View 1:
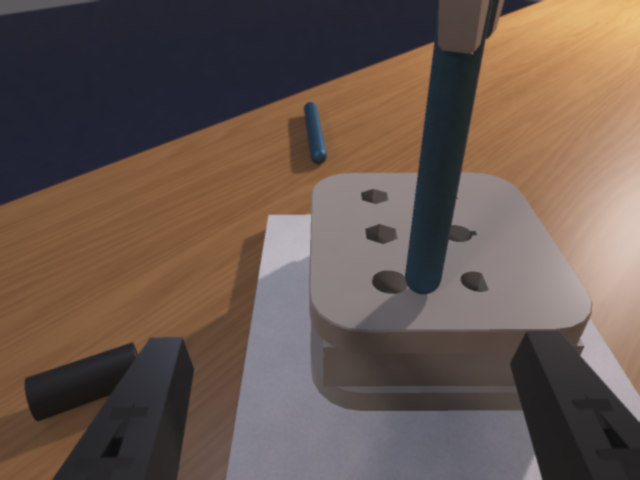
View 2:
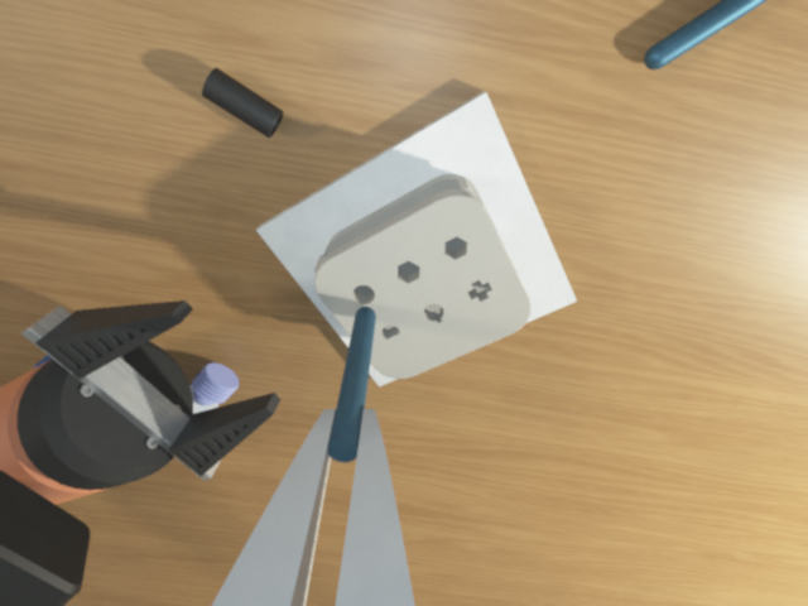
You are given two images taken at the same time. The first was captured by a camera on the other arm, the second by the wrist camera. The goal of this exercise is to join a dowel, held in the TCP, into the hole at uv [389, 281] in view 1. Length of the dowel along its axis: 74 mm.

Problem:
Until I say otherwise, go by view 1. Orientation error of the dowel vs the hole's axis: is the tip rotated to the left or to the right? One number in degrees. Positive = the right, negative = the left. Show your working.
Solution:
Tip at (421,289)
50 mm back along its center line: (452,87)
If it were straight, that would be at (452,87)
The difference has a component of 0.0 px to the right
At about 5.54 px/mm, that's 0.0 / 5.54 = 0.0 mm
Its rear end leans asin(0.0 / 50) = 0° that way
Final answer: 0

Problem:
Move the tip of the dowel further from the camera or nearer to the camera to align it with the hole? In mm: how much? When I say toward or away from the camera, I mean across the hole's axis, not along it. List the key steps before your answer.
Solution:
View 1: tip at (421,289), hole at (389,281)
View 2: tip at (366,311), hole at (363,294)
Let g be the gap along the axis, d the offset away from view 1's camera, and s the offset to the right in view 1
s ≈ 7.8 mm
In view 1 it looks -1.1 mm out along the axis: 0.76 g + 0.64 d - 0.03 s = -1.1
In view 2 it looks 2.4 mm across the axis (right is positive): 0.88 d + 0.48 s = 2.4
Solving: g = 0.1 mm, d = -1.5 mm
Final answer: 1.5 mm further
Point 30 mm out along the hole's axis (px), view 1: (400,175)
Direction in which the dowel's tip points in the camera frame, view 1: [0.01, 0.81, 0.58]
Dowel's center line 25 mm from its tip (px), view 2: (360,347)
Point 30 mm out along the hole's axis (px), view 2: (355,337)
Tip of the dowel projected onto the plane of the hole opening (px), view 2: (366,311)
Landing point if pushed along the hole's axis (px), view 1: (421,290)

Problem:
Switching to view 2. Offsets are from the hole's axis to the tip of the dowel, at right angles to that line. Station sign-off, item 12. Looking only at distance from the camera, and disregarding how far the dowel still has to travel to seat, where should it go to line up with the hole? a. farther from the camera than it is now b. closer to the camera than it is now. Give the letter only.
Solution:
b

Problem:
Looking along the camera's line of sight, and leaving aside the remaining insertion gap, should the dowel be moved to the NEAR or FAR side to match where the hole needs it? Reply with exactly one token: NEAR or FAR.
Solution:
NEAR
